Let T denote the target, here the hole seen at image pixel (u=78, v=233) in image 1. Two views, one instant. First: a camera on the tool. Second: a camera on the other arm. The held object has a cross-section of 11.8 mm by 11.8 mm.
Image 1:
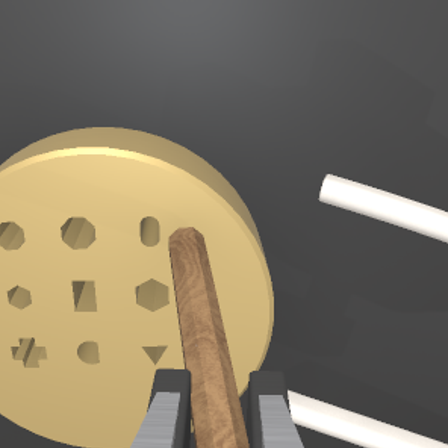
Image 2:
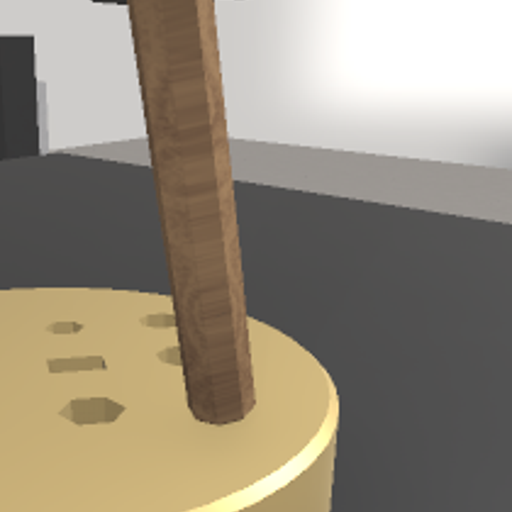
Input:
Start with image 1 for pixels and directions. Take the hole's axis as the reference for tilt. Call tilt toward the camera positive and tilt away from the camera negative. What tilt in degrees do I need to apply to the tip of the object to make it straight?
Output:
-8°
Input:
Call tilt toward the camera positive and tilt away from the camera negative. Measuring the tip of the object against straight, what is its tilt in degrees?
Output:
+8°
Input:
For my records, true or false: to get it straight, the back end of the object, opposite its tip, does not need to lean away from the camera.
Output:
True
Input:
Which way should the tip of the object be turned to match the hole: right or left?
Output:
Right
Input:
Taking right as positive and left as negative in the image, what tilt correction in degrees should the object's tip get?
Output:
8°
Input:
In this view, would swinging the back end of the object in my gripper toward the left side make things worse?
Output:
No
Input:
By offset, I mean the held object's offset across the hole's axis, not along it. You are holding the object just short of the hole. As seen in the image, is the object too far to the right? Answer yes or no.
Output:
Yes
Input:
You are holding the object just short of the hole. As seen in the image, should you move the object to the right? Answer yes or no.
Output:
No
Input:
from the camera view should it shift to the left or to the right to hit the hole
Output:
to the left
